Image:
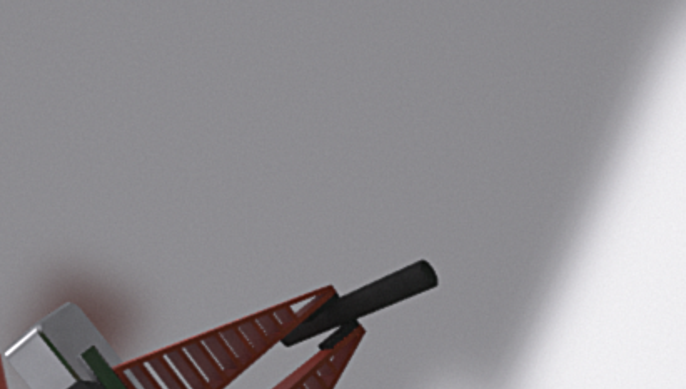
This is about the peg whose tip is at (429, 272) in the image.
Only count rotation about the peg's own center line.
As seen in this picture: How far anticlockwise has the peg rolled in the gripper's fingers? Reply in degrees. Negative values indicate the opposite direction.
-8
